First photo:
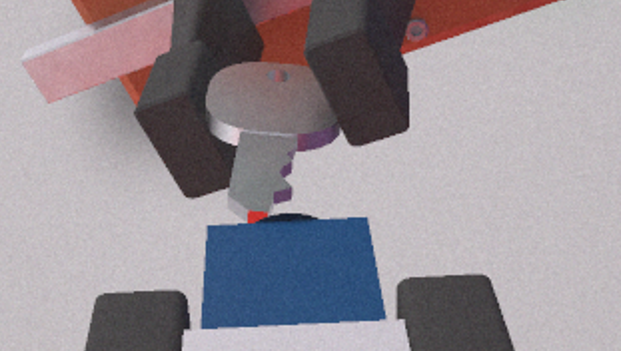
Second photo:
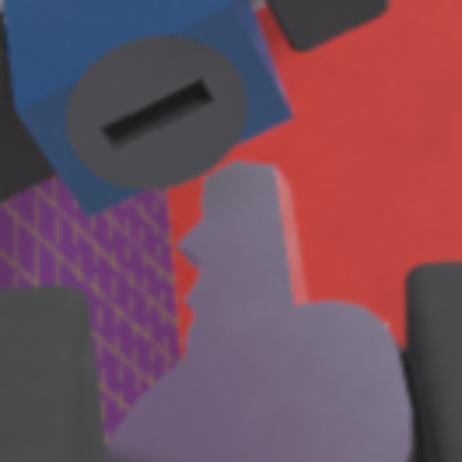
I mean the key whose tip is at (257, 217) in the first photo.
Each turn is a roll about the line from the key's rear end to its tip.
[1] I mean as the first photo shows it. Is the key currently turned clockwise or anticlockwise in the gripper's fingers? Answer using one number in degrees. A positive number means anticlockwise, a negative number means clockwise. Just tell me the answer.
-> -28.0
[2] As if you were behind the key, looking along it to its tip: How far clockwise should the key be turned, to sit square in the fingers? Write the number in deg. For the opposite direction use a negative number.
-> 28.0
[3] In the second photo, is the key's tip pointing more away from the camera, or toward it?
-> Away
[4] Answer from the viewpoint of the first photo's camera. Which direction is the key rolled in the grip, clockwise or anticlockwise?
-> Clockwise
